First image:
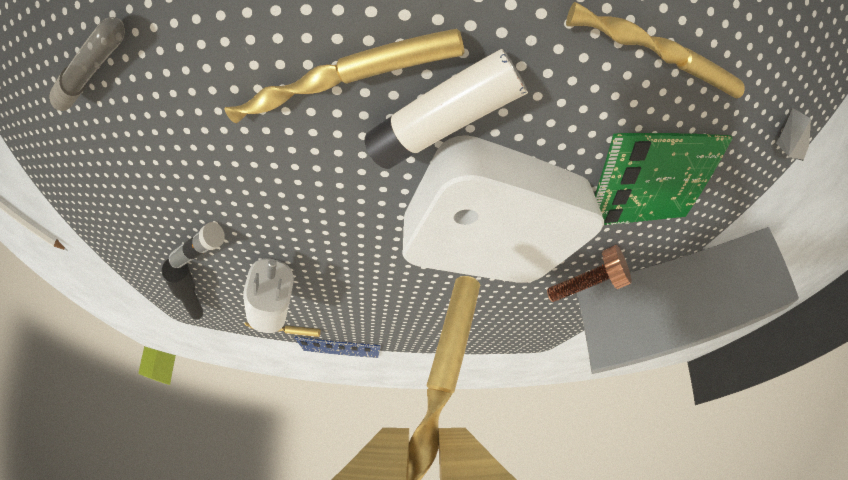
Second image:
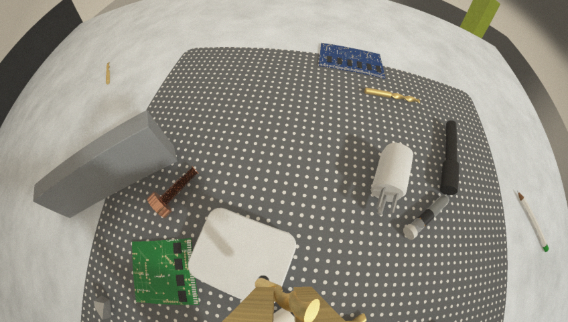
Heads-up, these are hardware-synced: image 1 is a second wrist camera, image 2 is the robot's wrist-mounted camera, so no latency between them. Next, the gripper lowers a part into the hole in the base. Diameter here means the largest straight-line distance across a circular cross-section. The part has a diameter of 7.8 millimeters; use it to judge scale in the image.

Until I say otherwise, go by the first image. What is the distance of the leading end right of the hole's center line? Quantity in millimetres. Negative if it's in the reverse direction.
-1
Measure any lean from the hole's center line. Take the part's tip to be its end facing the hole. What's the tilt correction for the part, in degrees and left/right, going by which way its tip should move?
15.5° left
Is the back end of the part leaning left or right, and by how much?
Left, 15.5°
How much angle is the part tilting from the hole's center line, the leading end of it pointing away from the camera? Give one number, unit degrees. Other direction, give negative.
+3.3
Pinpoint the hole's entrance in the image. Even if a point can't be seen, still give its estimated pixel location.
(466,217)
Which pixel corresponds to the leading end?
(468,281)
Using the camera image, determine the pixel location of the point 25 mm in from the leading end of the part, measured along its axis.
(448,358)
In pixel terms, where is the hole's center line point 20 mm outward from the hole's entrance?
(470,268)
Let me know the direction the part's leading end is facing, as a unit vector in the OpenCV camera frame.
[0.27, -0.80, 0.54]
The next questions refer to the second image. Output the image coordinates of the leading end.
(261,284)
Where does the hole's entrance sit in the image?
(263,281)
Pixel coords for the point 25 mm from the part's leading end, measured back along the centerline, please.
(270,289)
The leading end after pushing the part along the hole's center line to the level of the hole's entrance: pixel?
(264,281)
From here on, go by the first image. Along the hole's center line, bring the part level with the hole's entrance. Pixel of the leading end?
(463,217)
